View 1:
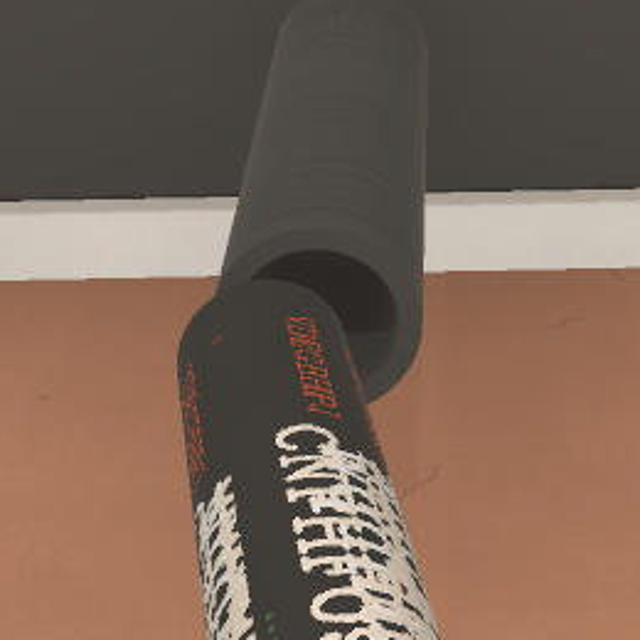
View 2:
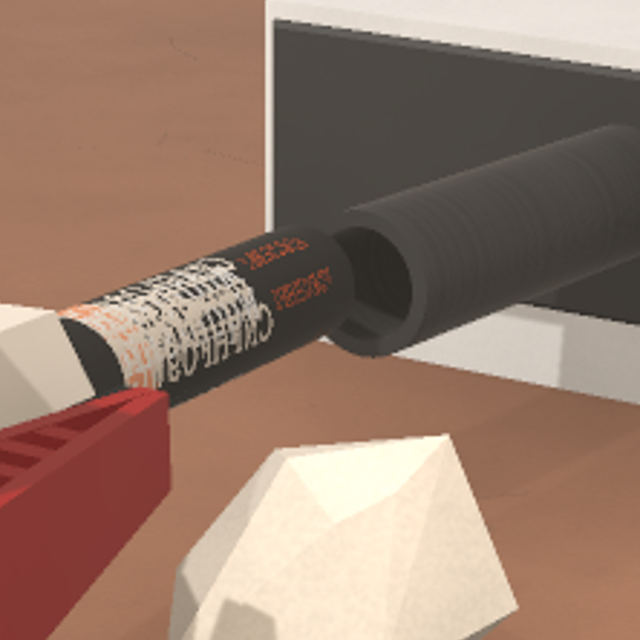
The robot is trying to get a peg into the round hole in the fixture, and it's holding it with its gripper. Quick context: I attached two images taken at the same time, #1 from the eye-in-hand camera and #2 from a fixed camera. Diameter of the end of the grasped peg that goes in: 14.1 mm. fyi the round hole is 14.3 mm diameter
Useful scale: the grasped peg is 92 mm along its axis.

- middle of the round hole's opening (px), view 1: (316, 323)
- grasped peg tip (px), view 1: (262, 358)
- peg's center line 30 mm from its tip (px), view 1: (307, 570)
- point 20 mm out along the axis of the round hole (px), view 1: (299, 459)
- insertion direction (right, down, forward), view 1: [-0.01, -0.29, 0.96]
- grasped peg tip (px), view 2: (300, 282)
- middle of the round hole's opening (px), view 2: (362, 284)
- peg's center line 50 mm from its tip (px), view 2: (103, 367)
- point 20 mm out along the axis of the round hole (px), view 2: (263, 319)
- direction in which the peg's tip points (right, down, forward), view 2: [0.29, -0.20, 0.94]
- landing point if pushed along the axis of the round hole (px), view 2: (335, 270)
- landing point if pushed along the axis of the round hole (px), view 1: (270, 313)

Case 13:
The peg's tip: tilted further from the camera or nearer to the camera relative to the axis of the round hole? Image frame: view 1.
further

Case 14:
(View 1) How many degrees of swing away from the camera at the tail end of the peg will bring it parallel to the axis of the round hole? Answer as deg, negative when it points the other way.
5.4

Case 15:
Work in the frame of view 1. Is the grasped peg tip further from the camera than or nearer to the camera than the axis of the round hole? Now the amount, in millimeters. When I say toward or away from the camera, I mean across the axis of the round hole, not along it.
nearer, 0.3 mm

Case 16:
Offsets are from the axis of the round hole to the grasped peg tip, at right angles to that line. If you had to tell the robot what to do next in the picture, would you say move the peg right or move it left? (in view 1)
I'd say move it right.

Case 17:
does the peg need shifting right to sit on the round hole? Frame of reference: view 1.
yes

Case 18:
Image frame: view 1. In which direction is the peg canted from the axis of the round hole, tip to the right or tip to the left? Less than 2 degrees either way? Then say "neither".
left

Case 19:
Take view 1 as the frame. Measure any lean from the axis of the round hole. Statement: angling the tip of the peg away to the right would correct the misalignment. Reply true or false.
true

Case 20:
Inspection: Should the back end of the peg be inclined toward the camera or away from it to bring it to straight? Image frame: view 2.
The back end should be inclined 11.8° away from the camera.
